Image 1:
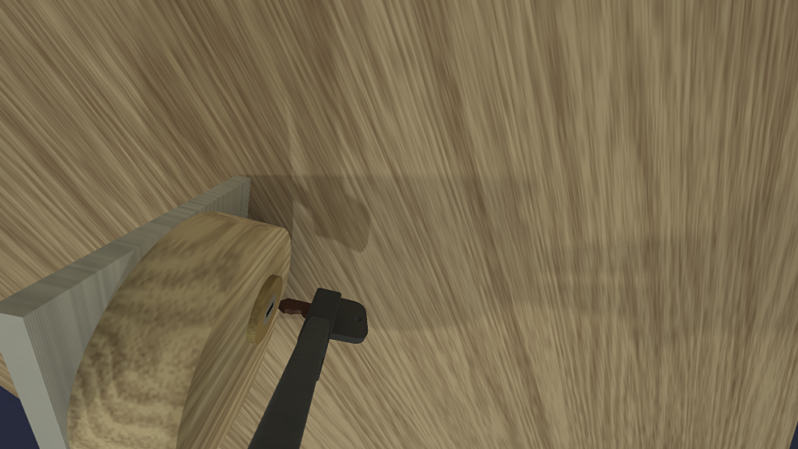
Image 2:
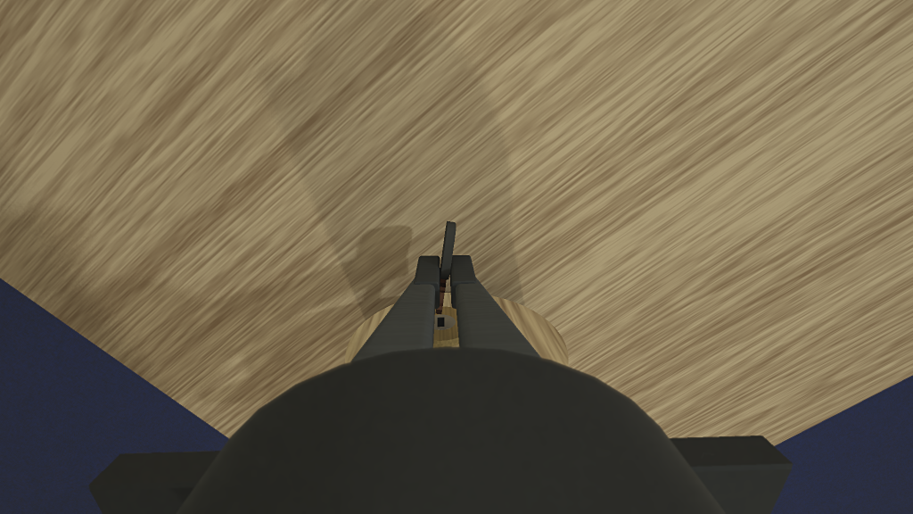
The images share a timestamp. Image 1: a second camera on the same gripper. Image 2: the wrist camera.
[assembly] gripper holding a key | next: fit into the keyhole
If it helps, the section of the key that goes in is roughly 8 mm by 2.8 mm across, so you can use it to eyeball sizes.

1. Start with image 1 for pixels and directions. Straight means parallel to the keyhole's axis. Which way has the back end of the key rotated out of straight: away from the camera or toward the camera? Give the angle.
Away from the camera, 13°

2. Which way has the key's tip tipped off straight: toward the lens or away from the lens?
Toward the lens, by 13°.

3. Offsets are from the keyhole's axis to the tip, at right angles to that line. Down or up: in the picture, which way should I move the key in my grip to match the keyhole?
down

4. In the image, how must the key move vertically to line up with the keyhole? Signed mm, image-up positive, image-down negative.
-2.9 mm

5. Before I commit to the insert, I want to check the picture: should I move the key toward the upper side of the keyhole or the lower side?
Move it toward the lower side in the picture.

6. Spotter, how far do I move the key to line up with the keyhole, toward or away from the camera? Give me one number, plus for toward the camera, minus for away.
+1.5 mm

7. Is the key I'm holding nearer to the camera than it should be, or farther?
It's farther than it should be.

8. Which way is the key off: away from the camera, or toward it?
away
